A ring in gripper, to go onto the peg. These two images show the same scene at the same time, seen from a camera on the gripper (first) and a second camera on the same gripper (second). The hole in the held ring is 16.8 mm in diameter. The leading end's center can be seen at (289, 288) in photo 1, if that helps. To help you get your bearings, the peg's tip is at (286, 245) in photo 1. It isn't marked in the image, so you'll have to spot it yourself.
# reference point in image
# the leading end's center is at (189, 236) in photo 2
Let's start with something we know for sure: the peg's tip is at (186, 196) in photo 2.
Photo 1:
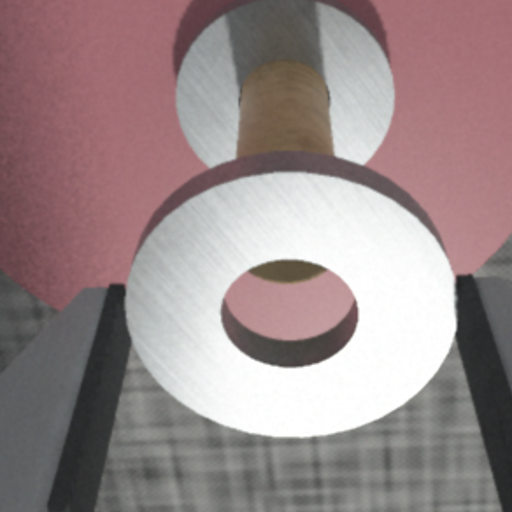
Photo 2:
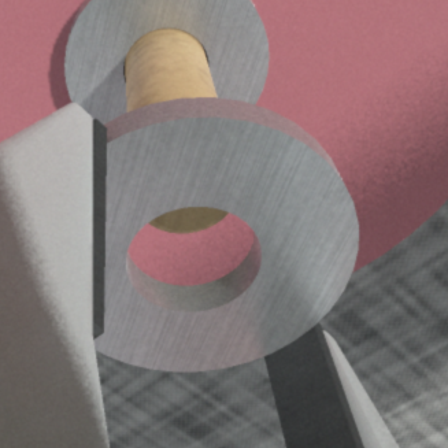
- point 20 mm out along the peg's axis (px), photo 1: (287, 345)
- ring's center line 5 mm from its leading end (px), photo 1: (289, 314)
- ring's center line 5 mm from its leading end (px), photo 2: (193, 260)
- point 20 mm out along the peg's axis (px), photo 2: (200, 288)
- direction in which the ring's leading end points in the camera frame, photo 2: [0.03, -0.59, 0.81]
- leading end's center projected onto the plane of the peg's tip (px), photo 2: (183, 196)
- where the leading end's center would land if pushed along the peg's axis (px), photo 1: (288, 243)

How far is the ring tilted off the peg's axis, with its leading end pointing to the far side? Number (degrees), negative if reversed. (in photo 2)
0

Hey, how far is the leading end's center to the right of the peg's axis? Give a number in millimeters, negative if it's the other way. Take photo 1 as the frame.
0.3
